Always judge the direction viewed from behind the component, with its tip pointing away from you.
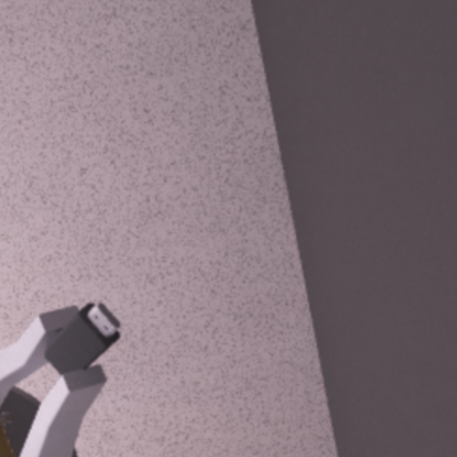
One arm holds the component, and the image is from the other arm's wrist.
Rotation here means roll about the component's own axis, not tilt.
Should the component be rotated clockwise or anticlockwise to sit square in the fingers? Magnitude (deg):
Anticlockwise, 24 deg
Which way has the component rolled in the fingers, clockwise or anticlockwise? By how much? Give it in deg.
Clockwise, 24 deg
